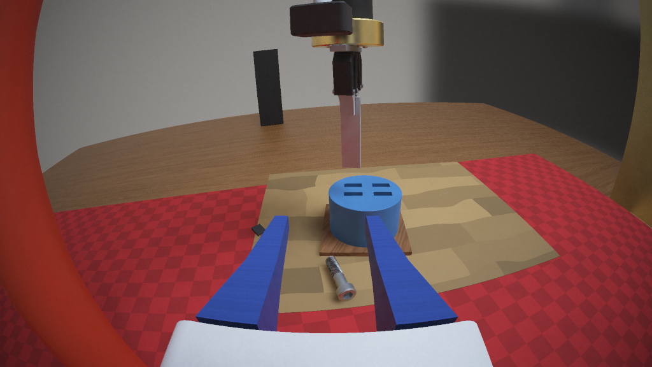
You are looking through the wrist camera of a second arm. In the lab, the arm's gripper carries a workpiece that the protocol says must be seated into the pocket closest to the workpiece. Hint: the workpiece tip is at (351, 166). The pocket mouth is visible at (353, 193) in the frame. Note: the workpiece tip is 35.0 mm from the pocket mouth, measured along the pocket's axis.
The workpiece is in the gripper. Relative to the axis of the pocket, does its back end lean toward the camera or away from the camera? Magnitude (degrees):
away, 3 degrees

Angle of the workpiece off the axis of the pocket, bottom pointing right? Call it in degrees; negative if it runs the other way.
0

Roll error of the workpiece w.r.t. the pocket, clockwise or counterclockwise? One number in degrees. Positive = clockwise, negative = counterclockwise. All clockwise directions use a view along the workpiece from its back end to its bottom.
12

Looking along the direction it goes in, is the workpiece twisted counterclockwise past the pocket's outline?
No.

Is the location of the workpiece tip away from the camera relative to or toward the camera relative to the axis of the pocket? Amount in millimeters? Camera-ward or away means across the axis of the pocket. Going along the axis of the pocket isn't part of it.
Can't tell exactly from this view: probably between 9.0 mm toward and 2.0 mm away. I'd look again from closer, or from another side.
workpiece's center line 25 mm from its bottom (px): (351, 145)
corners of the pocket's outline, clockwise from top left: (343, 192), (362, 192), (362, 195), (343, 195)
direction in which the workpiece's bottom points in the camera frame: [0.04, 0.91, 0.40]
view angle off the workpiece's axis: 70 degrees
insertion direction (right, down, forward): [0.04, 0.89, 0.45]
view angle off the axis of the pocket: 61 degrees
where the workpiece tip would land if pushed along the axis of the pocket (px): (351, 193)
